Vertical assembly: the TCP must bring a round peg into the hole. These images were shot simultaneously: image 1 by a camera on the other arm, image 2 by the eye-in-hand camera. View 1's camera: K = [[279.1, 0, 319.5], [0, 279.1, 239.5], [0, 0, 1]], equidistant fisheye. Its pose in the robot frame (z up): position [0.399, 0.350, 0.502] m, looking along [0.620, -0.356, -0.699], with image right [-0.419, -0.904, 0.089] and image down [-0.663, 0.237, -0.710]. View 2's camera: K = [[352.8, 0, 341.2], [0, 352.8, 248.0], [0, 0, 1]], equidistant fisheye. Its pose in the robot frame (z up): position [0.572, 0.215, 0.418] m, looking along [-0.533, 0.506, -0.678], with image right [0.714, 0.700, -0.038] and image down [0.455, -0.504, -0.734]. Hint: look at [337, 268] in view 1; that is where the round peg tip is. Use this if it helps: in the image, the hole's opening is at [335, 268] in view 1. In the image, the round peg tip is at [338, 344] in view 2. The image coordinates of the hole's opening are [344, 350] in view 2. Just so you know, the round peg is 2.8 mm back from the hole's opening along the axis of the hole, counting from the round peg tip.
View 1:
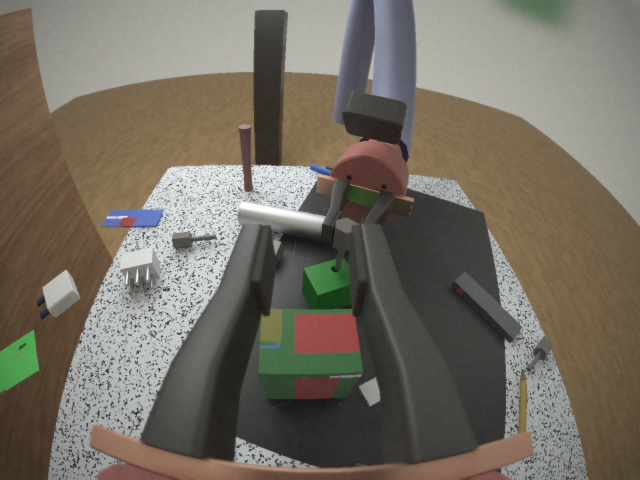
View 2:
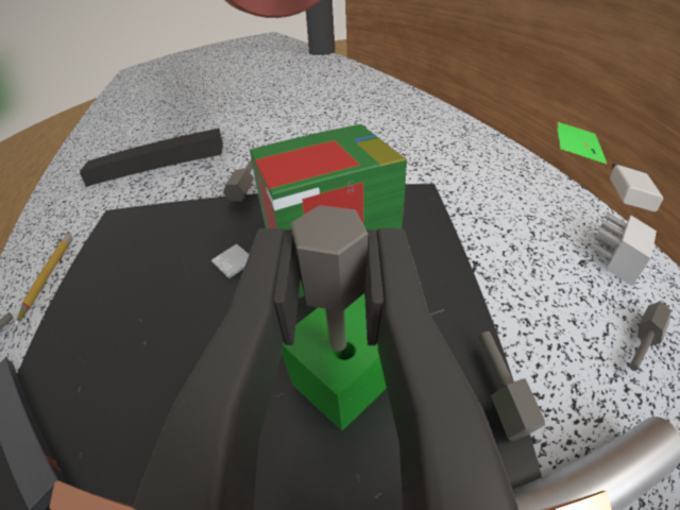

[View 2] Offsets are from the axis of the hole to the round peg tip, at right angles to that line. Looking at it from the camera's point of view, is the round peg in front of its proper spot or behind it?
behind
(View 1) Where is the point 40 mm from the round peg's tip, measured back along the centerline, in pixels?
[344, 234]
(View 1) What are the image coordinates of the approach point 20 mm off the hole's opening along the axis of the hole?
[338, 253]
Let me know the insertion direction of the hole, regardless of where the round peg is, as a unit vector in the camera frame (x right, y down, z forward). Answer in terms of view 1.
[-0.09, 0.71, 0.70]
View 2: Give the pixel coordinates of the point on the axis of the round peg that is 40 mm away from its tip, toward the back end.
[330, 257]
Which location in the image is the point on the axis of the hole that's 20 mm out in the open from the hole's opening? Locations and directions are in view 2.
[342, 314]
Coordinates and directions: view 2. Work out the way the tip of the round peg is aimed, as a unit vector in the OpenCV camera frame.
[0.04, 0.73, 0.68]
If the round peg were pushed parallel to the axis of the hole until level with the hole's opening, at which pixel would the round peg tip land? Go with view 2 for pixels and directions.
[338, 348]
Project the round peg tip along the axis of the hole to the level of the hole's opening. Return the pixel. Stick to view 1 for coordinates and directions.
[337, 270]
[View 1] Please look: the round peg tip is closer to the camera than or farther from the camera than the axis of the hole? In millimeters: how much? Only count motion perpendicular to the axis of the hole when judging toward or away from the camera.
Closer, 0.9 mm
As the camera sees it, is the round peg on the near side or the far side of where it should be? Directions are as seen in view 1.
the near side
